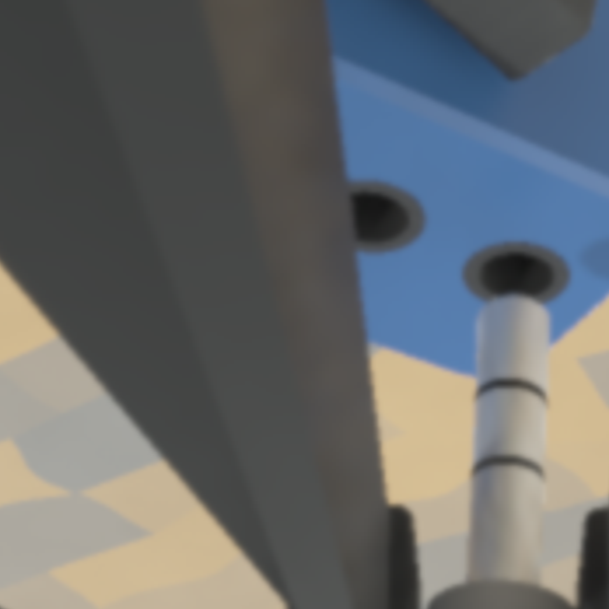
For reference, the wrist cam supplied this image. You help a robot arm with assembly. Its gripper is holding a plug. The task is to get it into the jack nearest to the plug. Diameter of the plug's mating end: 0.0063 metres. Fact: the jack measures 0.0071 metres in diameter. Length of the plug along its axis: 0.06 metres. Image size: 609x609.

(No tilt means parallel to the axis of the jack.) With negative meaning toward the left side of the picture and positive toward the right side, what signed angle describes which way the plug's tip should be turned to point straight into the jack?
-1.9°
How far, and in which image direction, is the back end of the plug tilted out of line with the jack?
1.9° to the left
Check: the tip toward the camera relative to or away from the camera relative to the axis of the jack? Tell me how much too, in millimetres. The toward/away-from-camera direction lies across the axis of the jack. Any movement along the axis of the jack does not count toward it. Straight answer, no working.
Toward, 4 mm
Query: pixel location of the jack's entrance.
(516, 275)
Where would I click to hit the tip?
(514, 310)
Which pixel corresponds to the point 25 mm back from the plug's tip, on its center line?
(504, 562)
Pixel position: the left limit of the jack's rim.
(477, 275)
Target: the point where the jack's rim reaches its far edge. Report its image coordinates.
(516, 298)
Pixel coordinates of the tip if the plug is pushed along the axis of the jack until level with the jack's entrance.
(514, 245)
